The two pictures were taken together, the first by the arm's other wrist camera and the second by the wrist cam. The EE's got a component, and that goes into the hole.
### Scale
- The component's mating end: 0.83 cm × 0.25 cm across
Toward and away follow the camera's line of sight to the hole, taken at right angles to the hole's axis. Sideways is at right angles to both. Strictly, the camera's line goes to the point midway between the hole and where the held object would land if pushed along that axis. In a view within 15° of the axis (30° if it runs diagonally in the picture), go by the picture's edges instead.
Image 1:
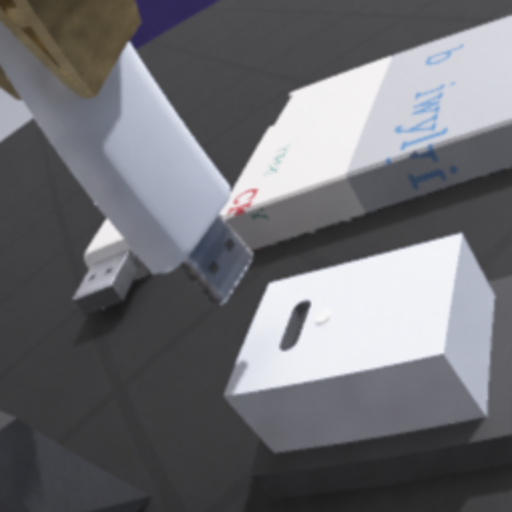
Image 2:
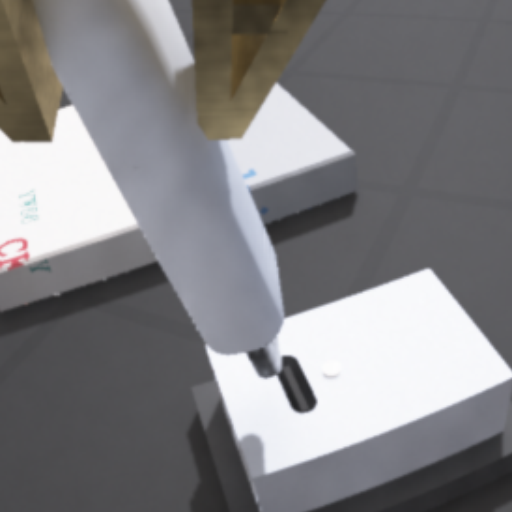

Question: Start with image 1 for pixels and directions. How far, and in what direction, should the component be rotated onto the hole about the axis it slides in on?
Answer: 13 degrees counterclockwise
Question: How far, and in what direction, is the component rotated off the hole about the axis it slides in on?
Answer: 13 degrees clockwise
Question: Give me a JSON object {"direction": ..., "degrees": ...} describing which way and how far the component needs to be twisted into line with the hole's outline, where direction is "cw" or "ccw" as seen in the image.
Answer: {"direction": "ccw", "degrees": 13}
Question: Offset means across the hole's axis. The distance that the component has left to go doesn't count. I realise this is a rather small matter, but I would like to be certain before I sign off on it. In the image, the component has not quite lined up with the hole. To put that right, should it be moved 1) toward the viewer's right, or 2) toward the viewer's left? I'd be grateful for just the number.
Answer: 1
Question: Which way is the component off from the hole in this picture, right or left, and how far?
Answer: Left, 2.9 mm
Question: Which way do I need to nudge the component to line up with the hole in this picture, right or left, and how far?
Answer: Right, 2.9 mm
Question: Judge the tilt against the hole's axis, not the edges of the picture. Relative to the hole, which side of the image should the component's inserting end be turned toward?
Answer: Left
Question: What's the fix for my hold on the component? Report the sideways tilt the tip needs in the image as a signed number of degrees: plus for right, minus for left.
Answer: -8°
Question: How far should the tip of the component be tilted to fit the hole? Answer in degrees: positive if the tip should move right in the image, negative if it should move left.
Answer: -8°
